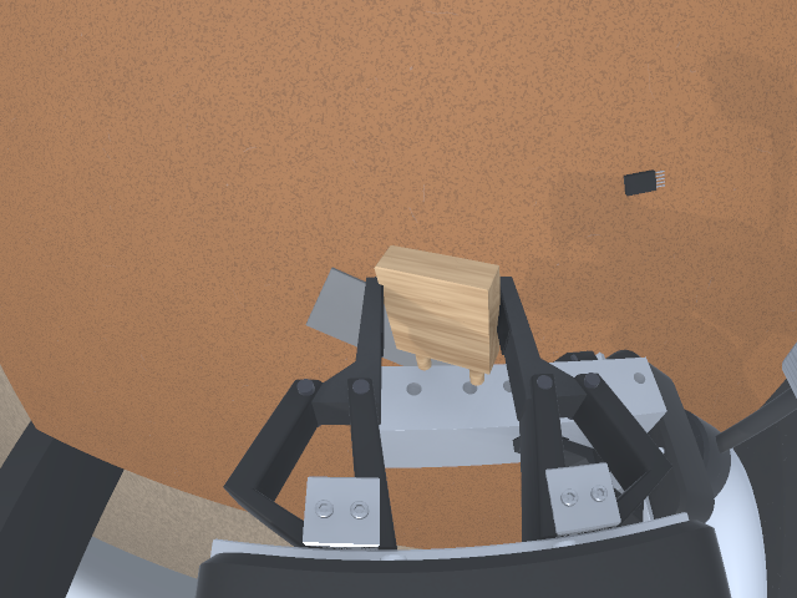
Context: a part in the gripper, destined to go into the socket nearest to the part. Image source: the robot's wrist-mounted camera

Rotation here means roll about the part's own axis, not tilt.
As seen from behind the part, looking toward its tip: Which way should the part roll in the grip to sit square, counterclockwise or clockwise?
Counterclockwise
